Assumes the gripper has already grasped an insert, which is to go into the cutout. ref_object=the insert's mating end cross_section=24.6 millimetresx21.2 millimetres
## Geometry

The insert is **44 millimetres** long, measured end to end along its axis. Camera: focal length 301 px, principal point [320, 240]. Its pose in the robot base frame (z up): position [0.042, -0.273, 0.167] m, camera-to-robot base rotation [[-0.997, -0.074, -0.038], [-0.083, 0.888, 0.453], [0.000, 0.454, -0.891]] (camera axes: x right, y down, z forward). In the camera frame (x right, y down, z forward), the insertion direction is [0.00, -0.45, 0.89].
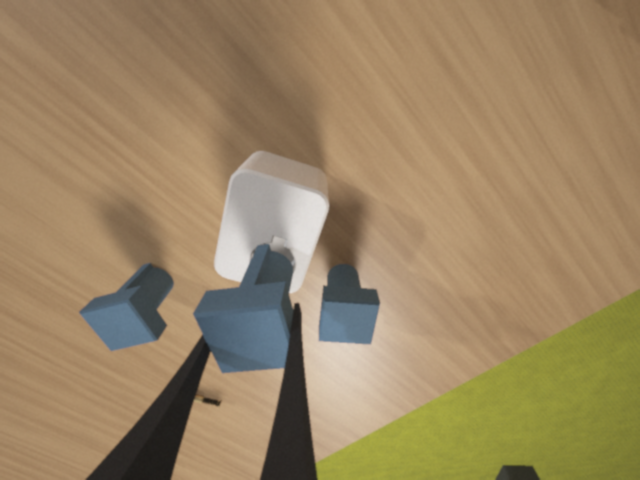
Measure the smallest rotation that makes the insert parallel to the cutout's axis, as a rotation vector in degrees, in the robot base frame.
[2, -2, 0]
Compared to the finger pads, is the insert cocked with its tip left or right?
right
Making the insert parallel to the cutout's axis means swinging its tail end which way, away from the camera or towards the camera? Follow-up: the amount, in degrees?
towards, 3 deg
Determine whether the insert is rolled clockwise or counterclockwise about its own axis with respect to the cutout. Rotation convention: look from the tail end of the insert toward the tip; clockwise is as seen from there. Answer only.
counterclockwise
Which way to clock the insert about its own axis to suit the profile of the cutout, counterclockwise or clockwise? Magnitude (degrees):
clockwise, 27 deg
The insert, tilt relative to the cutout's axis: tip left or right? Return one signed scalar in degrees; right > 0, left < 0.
1
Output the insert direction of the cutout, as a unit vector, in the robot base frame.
[0.00, 0.00, -1.00]
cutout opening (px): [272, 263]
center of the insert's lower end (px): [271, 269]
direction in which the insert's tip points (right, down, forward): [0.04, -0.49, 0.87]
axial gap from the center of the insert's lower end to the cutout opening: 0.0061 m
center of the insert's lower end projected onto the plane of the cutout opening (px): [272, 263]
